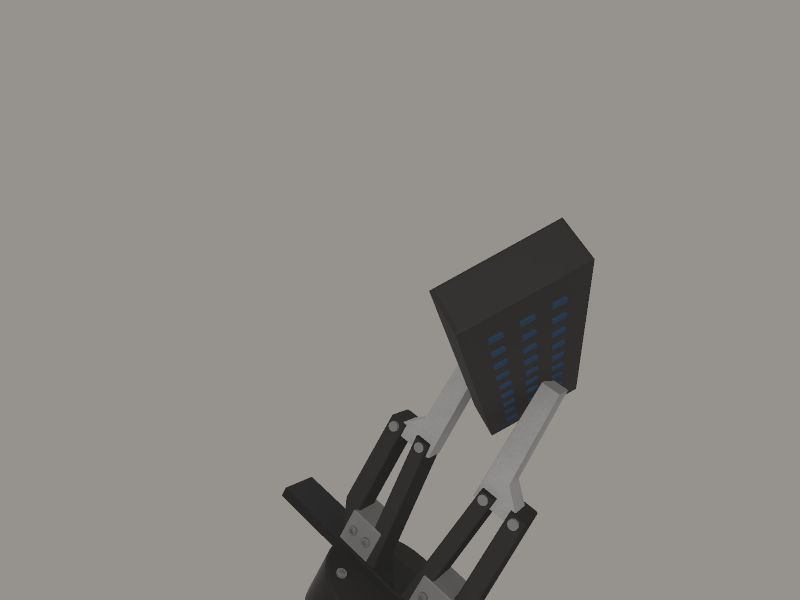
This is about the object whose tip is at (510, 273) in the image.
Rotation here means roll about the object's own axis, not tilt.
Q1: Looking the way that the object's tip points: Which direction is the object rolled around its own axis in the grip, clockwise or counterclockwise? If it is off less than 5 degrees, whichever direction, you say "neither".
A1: Counterclockwise
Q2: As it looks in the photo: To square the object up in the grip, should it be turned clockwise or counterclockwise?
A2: Counterclockwise
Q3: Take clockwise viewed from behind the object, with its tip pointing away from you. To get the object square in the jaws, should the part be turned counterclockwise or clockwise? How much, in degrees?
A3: Clockwise, 23 degrees
